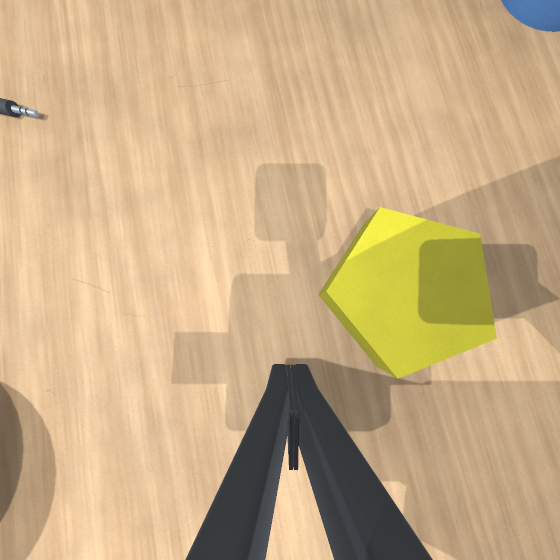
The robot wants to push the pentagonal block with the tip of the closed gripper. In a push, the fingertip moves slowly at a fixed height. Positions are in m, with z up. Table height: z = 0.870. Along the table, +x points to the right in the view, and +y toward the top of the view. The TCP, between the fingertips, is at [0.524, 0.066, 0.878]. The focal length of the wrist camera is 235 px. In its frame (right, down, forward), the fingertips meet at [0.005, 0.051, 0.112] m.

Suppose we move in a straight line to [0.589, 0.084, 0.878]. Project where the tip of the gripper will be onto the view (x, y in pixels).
[422, 349]

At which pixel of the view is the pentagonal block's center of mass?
[403, 289]

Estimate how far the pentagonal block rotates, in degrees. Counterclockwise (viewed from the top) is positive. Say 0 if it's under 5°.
38
